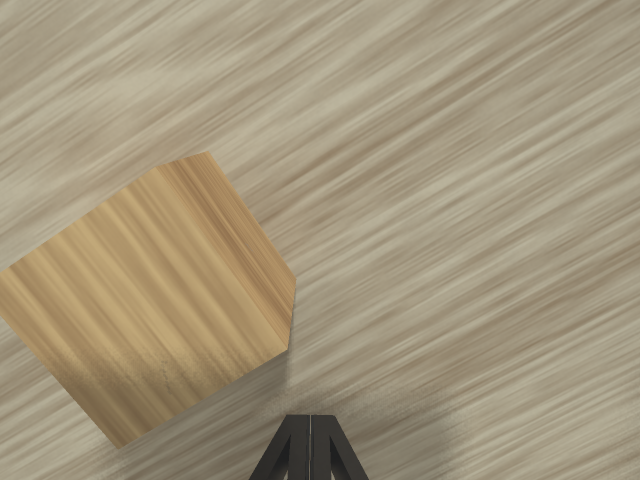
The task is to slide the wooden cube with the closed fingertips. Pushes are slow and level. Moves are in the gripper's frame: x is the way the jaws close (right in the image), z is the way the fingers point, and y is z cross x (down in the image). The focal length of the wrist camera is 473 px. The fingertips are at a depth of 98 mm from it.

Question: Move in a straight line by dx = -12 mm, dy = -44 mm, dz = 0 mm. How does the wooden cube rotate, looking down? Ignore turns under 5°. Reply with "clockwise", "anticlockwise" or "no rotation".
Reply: anticlockwise

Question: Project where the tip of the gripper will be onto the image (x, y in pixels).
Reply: [249, 217]

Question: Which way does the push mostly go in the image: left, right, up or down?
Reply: up

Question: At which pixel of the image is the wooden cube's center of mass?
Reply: [168, 282]

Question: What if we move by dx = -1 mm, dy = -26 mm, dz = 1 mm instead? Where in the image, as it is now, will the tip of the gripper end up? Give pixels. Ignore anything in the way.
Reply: [305, 306]

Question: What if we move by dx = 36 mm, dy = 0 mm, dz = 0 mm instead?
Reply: [482, 430]
